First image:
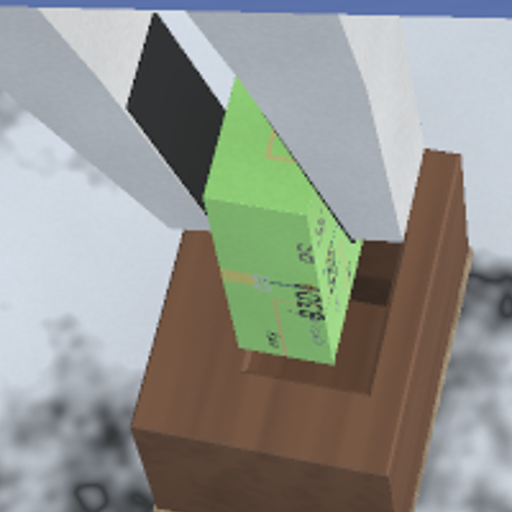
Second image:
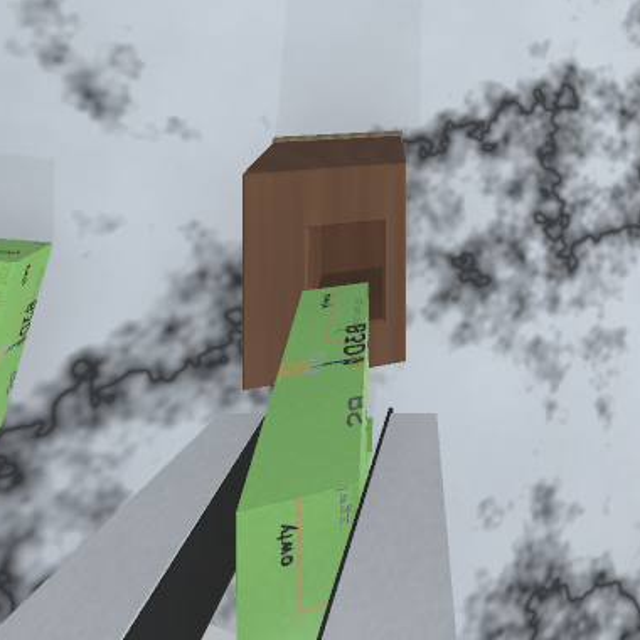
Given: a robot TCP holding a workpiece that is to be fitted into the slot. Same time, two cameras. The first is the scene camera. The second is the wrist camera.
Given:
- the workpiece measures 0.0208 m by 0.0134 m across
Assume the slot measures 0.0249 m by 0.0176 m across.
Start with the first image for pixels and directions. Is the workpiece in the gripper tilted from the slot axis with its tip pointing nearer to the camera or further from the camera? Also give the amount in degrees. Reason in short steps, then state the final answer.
If it were straight, the workpiece would be seen about 25° from end-on
It's seen about 25° from end-on
Its back end leans 25 - 25 = 0°
=> 0°
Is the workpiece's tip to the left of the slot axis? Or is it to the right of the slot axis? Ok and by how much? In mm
2.9 mm left
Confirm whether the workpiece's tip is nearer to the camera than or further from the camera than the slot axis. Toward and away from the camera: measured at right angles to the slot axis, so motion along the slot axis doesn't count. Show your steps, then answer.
The first image: tip at (302, 288), slot at (325, 300)
The second image: tip at (336, 334), slot at (346, 275)
Let g be the gap along the axis, d the offset away from the first image's camera, and s the offset to the right in the first image
s ≈ -2.9 mm
In the first image it looks 2.2 mm out along the axis: 0.41 g + 0.91 d + 0.01 s = 2.2
In the second image it looks 11.2 mm out along the axis: 0.45 g - 0.78 d - 0.44 s = 11.2
Solving: g = 14.8 mm, d = -4.2 mm
=> Nearer
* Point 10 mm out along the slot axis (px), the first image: (320, 271)
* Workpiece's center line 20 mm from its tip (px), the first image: (290, 227)
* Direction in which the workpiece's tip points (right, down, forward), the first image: [0.10, 0.52, 0.85]
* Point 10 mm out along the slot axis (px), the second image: (343, 298)
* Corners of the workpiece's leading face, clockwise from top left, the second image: (302, 290), (368, 282), (368, 375), (302, 387)
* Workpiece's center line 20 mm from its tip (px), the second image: (325, 405)
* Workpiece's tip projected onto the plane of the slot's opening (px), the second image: (341, 296)
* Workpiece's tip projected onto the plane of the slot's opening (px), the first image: (310, 331)
